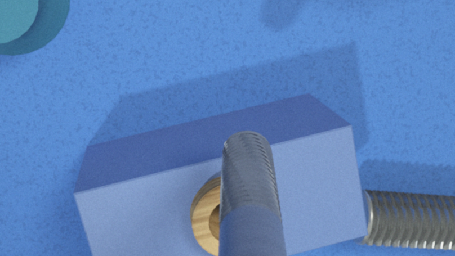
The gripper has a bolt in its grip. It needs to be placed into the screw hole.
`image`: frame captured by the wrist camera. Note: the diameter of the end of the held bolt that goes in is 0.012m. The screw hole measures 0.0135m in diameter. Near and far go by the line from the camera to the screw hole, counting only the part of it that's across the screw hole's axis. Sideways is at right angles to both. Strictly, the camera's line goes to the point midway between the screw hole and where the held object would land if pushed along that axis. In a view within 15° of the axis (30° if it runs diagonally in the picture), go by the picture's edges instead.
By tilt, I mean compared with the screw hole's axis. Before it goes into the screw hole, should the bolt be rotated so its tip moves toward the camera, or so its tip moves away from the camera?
It should be rotated so its tip moves away from the camera.

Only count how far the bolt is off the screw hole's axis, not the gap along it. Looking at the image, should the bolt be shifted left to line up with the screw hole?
Yes

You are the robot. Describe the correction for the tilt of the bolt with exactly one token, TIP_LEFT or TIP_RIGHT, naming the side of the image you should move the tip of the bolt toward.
TIP_LEFT

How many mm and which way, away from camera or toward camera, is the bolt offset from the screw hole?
22.4 mm toward the camera.

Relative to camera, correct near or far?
Far

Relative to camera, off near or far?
Near
